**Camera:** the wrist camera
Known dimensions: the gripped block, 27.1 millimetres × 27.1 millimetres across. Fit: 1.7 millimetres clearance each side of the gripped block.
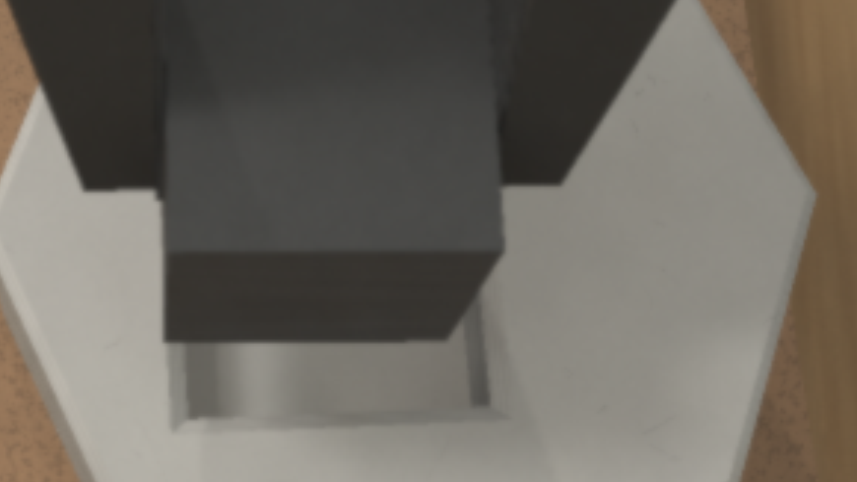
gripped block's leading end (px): (300, 208)
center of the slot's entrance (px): (330, 262)
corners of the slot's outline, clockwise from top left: (173, 128), (465, 116), (494, 402), (188, 415)
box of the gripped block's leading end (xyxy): [161, 79, 446, 343]
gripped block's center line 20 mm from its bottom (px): (319, 136)
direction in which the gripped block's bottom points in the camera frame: [0.00, 0.30, 0.95]
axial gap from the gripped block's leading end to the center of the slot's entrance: 9 mm
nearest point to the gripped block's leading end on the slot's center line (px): (338, 236)
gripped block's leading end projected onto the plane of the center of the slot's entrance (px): (293, 234)
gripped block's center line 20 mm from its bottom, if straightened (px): (319, 136)
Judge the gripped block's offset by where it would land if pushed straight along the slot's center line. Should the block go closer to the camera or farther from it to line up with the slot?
Closer
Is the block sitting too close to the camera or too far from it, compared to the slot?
Too far
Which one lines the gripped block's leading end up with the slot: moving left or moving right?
right
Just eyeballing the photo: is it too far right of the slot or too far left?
It's too far left.
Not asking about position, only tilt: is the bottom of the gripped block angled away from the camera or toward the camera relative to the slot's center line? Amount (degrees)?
0 deg
